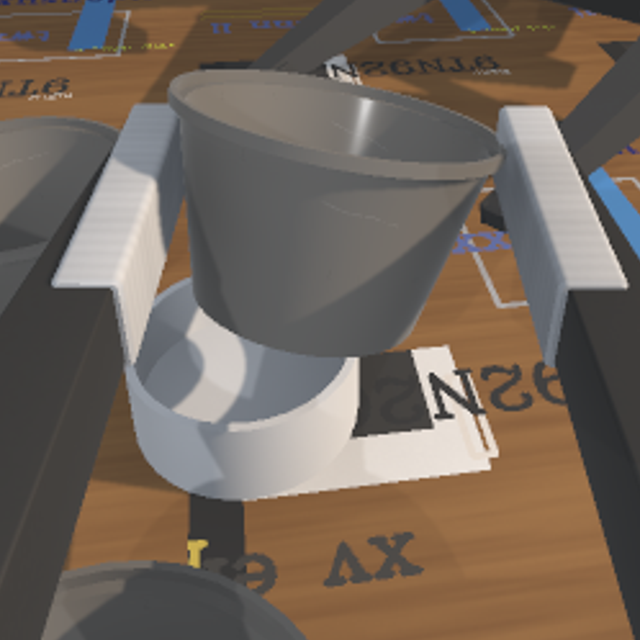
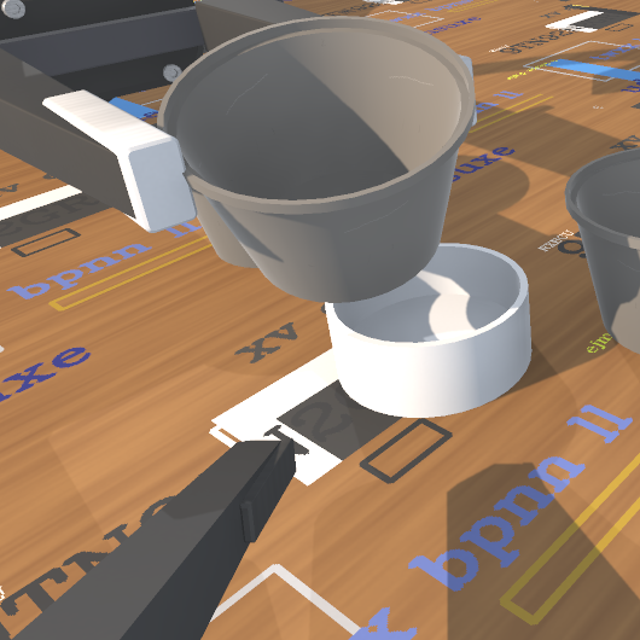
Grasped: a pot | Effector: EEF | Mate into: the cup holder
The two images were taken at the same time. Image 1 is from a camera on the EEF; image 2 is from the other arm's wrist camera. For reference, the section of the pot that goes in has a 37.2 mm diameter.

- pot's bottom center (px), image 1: [304, 298]
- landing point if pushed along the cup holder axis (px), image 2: [360, 298]
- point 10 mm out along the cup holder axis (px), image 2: [422, 248]
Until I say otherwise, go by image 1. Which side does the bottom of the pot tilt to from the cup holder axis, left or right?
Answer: left
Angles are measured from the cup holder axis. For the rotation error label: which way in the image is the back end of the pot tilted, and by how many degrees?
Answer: Right, 12°
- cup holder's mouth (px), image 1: [243, 337]
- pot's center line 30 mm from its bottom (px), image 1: [338, 126]
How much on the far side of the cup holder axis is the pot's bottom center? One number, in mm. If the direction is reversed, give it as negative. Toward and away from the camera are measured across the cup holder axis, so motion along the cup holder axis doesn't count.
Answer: -8.7
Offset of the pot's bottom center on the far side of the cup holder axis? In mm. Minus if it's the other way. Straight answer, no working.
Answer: -8.7
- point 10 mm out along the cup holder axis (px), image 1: [239, 295]
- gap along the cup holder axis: 15.8 mm
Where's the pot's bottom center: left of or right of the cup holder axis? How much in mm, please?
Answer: right, 11.1 mm
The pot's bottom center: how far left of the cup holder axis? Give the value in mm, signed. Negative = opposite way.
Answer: -11.1
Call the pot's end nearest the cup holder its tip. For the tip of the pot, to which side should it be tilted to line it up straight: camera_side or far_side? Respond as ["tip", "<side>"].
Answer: ["tip", "far_side"]
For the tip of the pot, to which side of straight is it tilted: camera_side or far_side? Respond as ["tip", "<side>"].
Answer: ["tip", "camera_side"]
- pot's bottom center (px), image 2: [349, 231]
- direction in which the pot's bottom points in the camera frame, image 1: [-0.19, 0.95, 0.23]
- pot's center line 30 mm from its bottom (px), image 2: [322, 110]
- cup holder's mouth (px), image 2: [427, 289]
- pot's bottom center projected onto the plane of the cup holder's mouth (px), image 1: [306, 367]
